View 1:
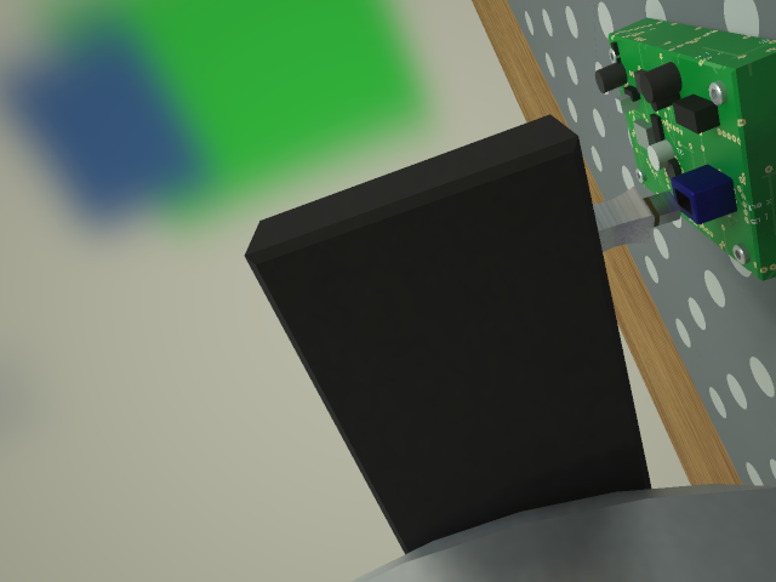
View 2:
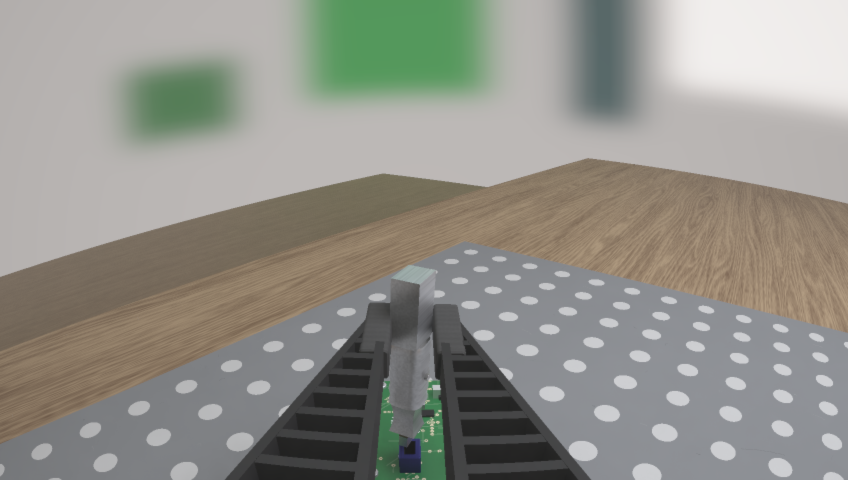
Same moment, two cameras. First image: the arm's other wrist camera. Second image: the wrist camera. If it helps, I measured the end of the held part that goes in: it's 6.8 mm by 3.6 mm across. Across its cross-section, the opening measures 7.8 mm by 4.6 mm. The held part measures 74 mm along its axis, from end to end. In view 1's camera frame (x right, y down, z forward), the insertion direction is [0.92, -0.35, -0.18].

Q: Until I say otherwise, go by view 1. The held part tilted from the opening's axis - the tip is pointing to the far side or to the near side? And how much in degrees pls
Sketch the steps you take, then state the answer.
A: If it were straight, the held part would be seen about 73° from end-on
It's seen about 71° from end-on
Its rear end leans 73 - 71 = 2° to the near side, so its tip points to the far side
So: Far side, 2 deg

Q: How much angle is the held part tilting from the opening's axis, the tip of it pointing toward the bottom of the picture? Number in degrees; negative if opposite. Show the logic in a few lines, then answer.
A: Tip at (675, 204)
10 mm back along its center line: (634, 217)
If it were straight, that would be at (634, 219)
The difference has a component of 2.5 px toward the top of the picture
At about 4.01 px/mm, that's 2.5 / 4.01 = 0.6 mm
Its rear end leans asin(0.6 / 10) = 3° that way, so its tip points toward the bottom of the picture
So: 3

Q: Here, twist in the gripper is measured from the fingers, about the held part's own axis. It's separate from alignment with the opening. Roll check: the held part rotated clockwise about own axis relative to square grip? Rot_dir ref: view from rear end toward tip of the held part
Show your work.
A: Across its tip, its midline runs from (668, 195) to (681, 214)
Square in the fingers, that would run from (669, 199) to (681, 209)
So it's rolled about 24° clockwise
So: Yes

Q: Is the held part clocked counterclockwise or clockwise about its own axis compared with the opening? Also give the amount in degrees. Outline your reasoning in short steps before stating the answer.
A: Across its tip, its midline runs from (668, 195) to (681, 214)
Matched to the opening, that would run from (669, 199) to (681, 209)
So it's rolled about 24° clockwise
So: Clockwise, 24 deg

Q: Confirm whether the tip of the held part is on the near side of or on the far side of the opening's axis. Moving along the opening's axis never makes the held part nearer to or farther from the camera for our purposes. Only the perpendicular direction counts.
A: Far side

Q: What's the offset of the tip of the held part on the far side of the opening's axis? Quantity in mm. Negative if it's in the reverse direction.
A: 2.9
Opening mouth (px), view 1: (683, 201)
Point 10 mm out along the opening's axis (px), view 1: (642, 216)
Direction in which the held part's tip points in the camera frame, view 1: [0.95, -0.29, -0.15]
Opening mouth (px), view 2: (409, 447)
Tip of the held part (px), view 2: (406, 441)
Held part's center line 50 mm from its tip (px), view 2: (411, 337)
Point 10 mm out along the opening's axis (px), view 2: (408, 429)
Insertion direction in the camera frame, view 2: [0.02, 0.94, 0.33]
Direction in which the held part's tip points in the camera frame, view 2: [-0.05, 0.94, 0.33]
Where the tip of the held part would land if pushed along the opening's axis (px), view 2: (406, 443)
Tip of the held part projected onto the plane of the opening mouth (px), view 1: (679, 202)
